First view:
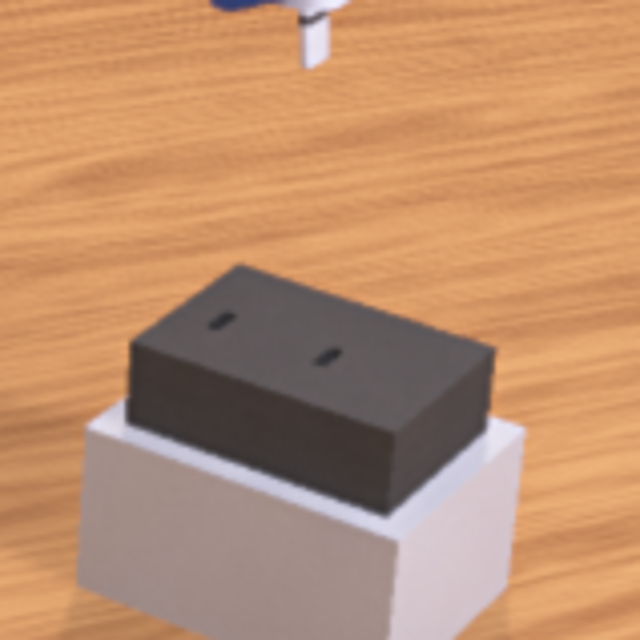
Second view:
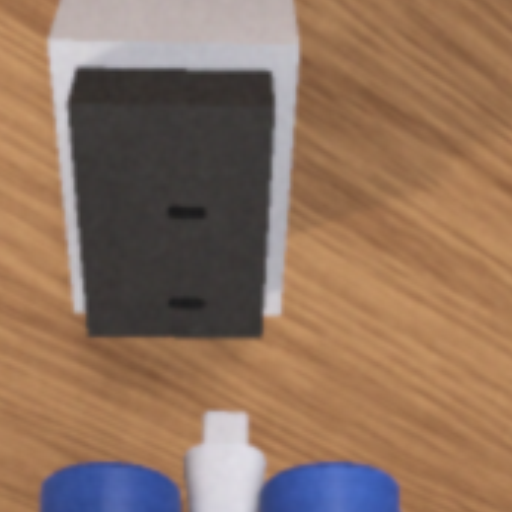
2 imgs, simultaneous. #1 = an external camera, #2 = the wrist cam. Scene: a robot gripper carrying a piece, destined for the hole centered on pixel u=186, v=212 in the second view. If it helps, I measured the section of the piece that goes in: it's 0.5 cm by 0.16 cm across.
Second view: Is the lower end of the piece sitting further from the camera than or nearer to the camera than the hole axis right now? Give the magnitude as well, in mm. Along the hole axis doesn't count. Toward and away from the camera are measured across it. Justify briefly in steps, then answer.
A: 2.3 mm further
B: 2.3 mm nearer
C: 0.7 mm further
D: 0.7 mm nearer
The second view: tip at (225, 416), hole at (186, 212)
The first view: tip at (313, 61), hole at (327, 357)
Let g be the gap along the axis, d the offset away from the second view's camera, and s the offset to the right in the second view
s ≈ 5.3 mm
In the second view it looks 21.7 mm out along the axis: 0.49 g + 0.87 d - 0.03 s = 21.7
In the first view it looks 33.9 mm out along the axis: 0.88 g + 0.21 d - 0.42 s = 33.9
Solving: g = 40.5 mm, d = 2.3 mm
So: A
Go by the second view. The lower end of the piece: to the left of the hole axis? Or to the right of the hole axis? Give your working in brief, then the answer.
Tip at (225, 416), hole at (186, 212)
Gap along the axis ≈ 40.3 mm
Pushed straight in, it lands at (224, 231)
Its miss has a component of 38.4 px to the right
Scale that way ≈ 7.19 px/mm
Offset = 38.4 / 7.19 = 5.3 mm
So: Right
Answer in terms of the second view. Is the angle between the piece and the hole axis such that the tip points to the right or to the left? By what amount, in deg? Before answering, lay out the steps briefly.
Tip at (225, 416)
10 mm back along its center line: (223, 485)
If it were straight, that would be at (226, 478)
The difference has a component of 1.9 px to the left
At about 9.5 px/mm, that's 1.9 / 9.5 = 0.2 mm
Its rear end leans asin(0.2 / 10) = 1° that way, so its tip points to the right
So: 1° right
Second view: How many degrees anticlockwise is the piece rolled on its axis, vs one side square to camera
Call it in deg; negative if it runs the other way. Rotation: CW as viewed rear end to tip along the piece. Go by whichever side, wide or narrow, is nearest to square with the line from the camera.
1
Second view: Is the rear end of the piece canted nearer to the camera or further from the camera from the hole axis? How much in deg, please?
6° further
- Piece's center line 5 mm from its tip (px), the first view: (313, 20)
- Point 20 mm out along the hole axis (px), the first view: (341, 209)
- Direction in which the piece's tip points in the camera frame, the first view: [0.05, 0.94, 0.32]
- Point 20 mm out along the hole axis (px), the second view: (182, 293)
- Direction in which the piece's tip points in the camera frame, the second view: [0.02, -0.77, 0.63]
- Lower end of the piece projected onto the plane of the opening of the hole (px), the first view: (286, 366)
